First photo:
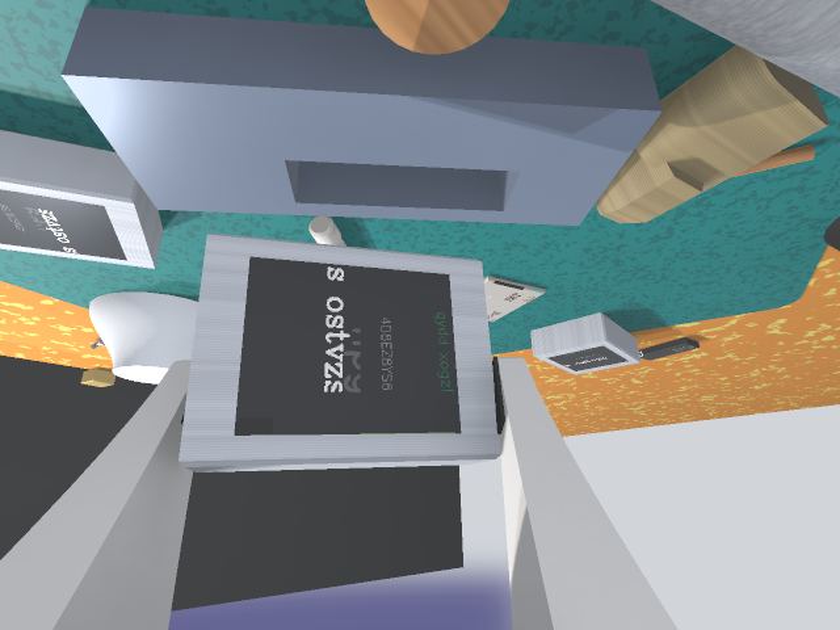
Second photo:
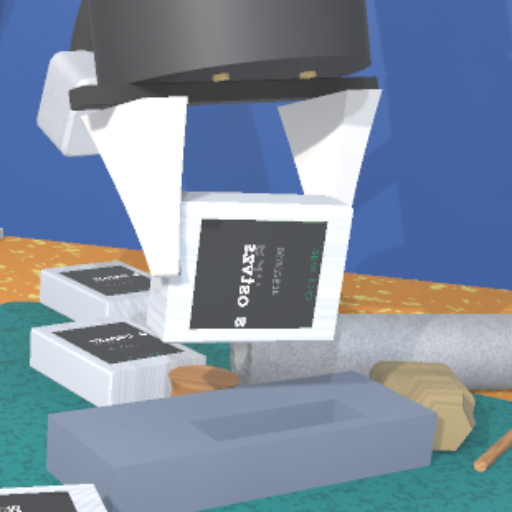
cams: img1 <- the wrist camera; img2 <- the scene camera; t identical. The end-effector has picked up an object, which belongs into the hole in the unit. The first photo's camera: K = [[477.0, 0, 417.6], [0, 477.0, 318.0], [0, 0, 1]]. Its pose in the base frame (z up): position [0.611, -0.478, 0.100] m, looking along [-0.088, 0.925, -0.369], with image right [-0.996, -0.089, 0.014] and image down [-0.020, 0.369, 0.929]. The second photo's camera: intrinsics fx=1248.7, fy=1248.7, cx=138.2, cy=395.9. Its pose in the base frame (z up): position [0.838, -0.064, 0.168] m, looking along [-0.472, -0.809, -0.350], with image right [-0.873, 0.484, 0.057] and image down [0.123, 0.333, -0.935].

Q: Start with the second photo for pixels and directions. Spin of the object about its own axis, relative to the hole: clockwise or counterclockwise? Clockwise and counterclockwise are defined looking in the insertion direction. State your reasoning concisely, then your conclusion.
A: Across its leading end, its midline runs from (156, 336) to (319, 334)
Matched to the hole, that would run from (163, 341) to (310, 329)
So it's rolled about 11° clockwise
Answer: clockwise

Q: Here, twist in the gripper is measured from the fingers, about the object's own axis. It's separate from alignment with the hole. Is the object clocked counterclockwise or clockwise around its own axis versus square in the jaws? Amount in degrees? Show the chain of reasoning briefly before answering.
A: Across its leading end, its midline runs from (156, 336) to (319, 334)
Square in the fingers, that would run from (168, 344) to (305, 326)
So it's rolled about 17° clockwise
Answer: clockwise, 17 degrees

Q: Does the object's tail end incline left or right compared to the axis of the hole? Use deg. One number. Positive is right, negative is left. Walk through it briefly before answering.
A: Leading end at (239, 335)
30 mm back along its center line: (251, 244)
If it were straight, that would be at (248, 244)
The difference has a component of 3.4 px right
At about 3.19 px/mm, that's 3.4 / 3.19 = 1.1 mm
Its tail end leans asin(1.1 / 30) = 2° that way, so its leading end points left
Answer: +2
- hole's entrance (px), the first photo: (403, 187)
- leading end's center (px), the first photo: (349, 262)
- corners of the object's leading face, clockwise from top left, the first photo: (213, 233), (476, 259), (454, 285), (219, 266)
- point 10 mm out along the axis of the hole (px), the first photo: (403, 219)
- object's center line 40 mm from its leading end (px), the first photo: (348, 441)
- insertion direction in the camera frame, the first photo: [-0.01, -0.93, 0.37]
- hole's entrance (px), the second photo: (279, 419)
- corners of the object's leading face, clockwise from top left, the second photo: (149, 328), (309, 327), (329, 341), (164, 343)
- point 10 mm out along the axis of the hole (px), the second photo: (282, 390)
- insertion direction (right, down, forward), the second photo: [-0.06, 0.93, 0.35]
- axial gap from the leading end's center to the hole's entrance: 27.8 mm
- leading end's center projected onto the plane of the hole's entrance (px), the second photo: (232, 415)
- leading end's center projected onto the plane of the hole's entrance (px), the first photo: (353, 164)
